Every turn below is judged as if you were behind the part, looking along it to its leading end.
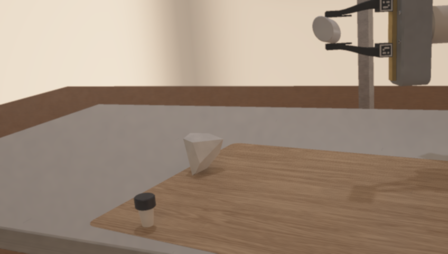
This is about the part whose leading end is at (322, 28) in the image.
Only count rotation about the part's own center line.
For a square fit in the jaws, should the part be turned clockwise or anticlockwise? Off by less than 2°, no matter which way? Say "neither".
Anticlockwise
